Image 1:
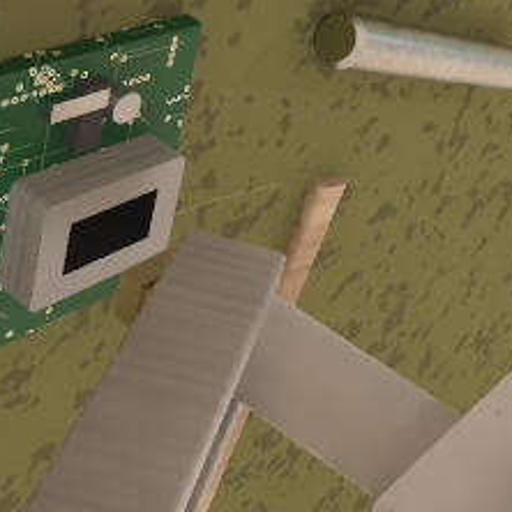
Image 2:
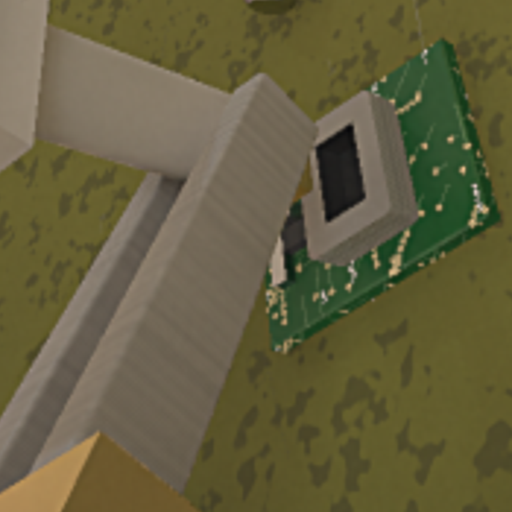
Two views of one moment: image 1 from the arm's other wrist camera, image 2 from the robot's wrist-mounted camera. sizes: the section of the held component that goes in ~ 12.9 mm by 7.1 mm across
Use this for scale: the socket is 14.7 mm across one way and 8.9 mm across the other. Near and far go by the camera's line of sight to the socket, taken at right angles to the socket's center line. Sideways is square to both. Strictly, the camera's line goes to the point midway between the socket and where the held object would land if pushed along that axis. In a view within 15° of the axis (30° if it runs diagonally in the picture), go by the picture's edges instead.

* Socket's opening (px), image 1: (111, 231)
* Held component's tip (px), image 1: (153, 273)
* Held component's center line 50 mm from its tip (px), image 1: (441, 469)
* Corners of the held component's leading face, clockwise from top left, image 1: (121, 271), (191, 235), (184, 274), (114, 312)
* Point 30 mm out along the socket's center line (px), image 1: (259, 344)
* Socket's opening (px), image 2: (339, 171)
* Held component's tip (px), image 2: (294, 165)
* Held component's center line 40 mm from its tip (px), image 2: (78, 91)
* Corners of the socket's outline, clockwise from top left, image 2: (314, 146), (352, 121), (366, 198), (325, 224)
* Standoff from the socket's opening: 11 mm
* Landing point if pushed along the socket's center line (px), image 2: (339, 180)
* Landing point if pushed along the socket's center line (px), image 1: (102, 233)

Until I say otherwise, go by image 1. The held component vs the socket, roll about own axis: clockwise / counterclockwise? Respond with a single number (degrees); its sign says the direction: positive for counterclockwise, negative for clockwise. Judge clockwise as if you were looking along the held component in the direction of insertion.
0

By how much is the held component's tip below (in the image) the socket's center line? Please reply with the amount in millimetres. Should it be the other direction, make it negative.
+1

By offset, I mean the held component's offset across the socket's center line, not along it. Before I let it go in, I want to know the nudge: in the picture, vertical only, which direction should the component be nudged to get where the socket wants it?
Up

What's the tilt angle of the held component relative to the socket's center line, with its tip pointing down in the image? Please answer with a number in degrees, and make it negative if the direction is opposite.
+2

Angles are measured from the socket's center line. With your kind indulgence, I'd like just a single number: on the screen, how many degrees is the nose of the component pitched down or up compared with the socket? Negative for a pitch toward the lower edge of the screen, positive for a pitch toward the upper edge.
-2°

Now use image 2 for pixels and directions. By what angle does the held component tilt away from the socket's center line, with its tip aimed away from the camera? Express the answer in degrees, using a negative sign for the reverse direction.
-2

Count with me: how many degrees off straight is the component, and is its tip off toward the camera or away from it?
2 degrees, toward the camera.
